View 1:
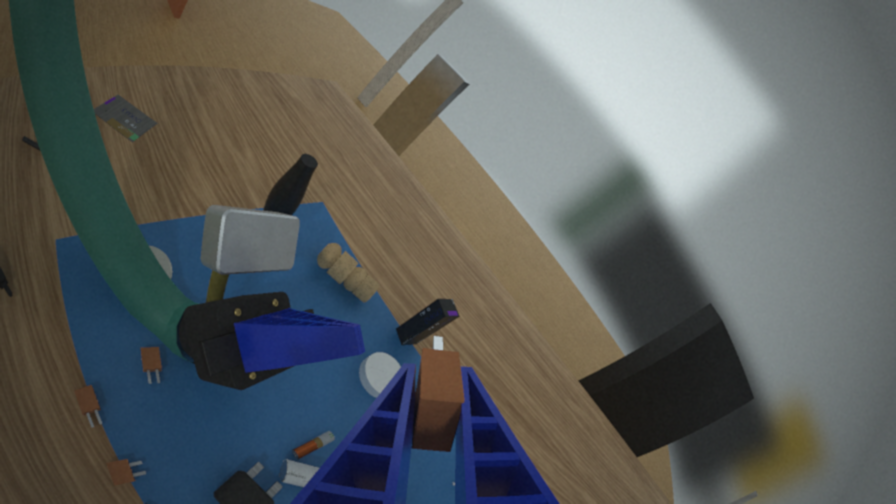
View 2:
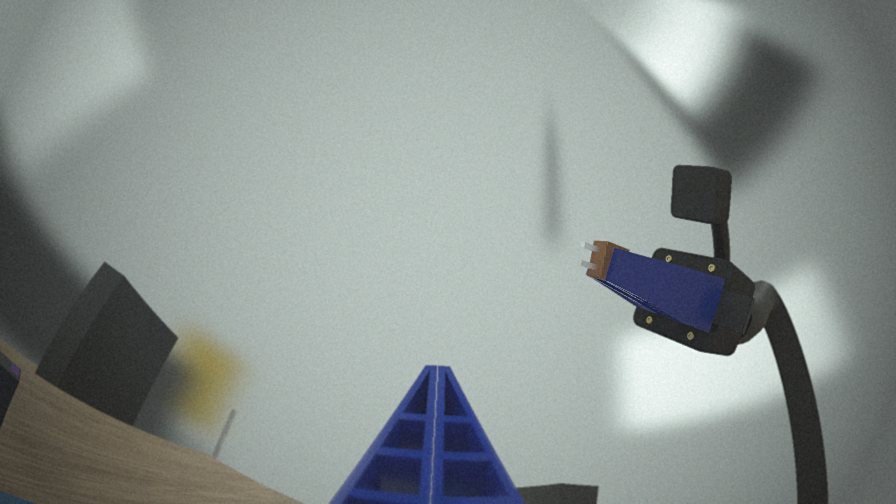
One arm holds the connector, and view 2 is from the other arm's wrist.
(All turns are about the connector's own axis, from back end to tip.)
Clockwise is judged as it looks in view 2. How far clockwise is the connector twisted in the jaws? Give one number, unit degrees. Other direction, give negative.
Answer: -6
